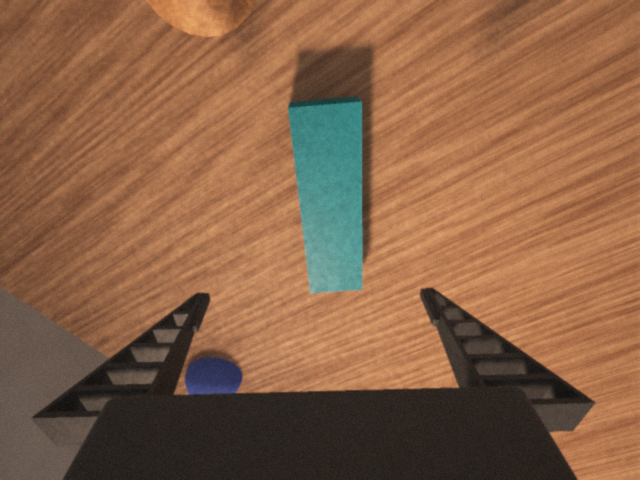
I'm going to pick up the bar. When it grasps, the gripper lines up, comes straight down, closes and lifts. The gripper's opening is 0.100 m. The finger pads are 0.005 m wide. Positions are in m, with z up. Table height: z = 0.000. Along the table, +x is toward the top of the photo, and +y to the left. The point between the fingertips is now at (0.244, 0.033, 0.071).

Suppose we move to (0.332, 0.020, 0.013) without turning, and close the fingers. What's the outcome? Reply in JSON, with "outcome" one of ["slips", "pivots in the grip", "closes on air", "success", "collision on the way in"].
{"outcome": "closes on air"}

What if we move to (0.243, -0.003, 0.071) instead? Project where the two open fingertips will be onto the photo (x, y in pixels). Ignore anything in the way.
(286, 296) and (492, 292)

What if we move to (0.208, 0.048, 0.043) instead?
(209, 308) and (372, 305)
